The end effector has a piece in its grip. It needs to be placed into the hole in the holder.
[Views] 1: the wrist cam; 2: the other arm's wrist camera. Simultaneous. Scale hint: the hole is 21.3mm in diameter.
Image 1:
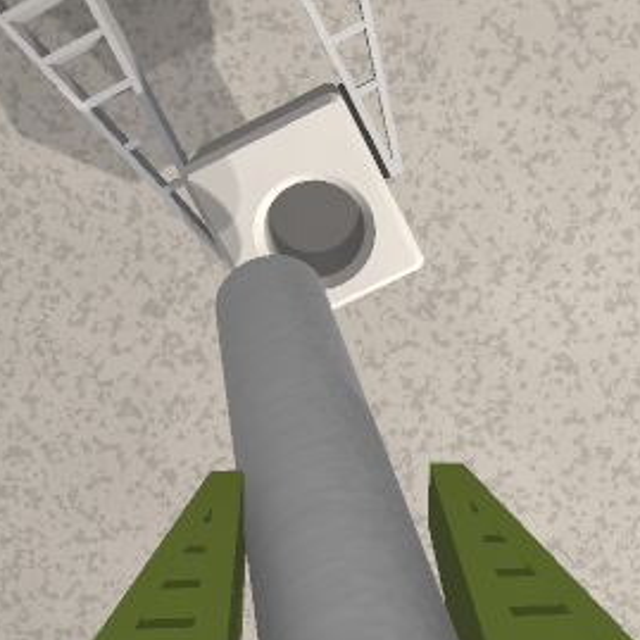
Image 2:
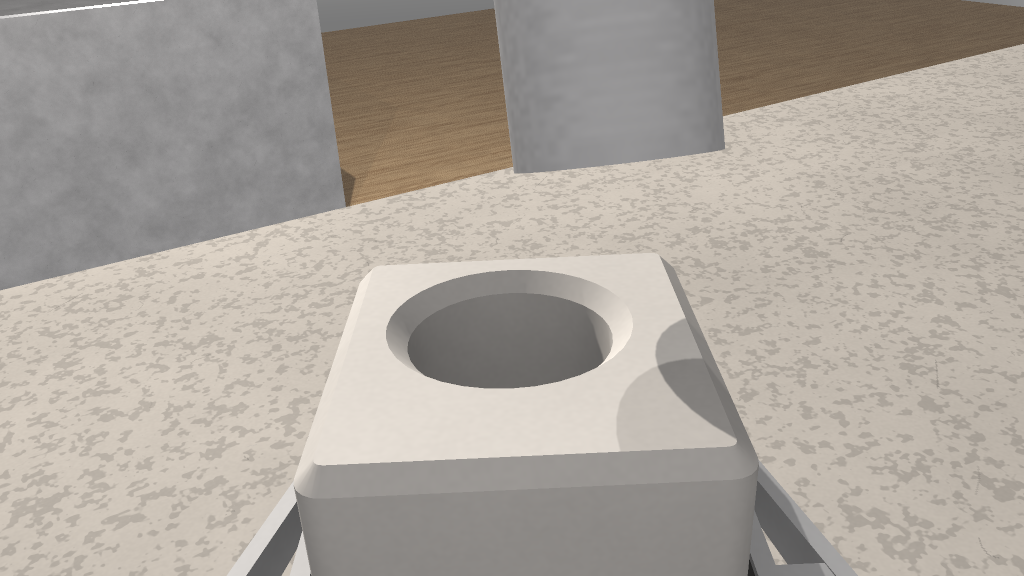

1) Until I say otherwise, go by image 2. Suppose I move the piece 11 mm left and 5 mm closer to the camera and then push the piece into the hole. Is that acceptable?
No. Swing the piece's tail end 5.1° right and 16.5° closer to the camera, pivoting on its leading end. Then make that move, and guide it straight in.
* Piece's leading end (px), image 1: (270, 302)
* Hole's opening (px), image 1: (314, 232)
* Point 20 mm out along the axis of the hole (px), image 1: (315, 265)
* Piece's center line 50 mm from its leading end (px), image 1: (331, 544)
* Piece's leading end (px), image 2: (617, 160)
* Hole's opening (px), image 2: (509, 321)
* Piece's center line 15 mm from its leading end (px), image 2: (602, 4)
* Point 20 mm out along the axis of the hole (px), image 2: (499, 131)
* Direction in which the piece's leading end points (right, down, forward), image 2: [0.12, 0.98, 0.16]
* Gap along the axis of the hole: 15 mm
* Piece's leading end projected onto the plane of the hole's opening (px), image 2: (616, 298)
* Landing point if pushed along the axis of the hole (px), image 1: (273, 273)

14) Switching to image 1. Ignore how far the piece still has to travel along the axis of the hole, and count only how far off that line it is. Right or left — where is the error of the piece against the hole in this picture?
Left

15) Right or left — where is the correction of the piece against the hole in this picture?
Right

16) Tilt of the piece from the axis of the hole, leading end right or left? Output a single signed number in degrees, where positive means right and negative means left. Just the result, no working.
-11.8

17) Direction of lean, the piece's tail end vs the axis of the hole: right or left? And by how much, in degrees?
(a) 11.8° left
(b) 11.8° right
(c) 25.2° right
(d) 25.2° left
b
